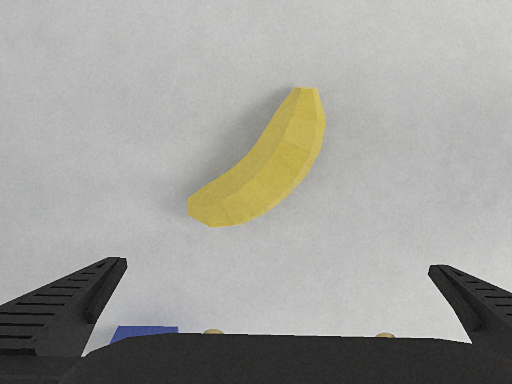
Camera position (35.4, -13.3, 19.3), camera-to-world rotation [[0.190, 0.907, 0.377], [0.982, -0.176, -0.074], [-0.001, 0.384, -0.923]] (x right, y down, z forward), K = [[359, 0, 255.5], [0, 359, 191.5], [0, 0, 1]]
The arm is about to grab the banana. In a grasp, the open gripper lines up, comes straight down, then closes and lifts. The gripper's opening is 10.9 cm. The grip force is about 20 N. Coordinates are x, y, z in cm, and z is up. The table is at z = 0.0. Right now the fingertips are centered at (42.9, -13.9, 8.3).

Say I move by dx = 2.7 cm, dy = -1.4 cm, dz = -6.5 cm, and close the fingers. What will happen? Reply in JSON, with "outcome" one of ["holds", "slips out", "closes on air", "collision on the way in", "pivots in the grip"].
{"outcome": "closes on air"}
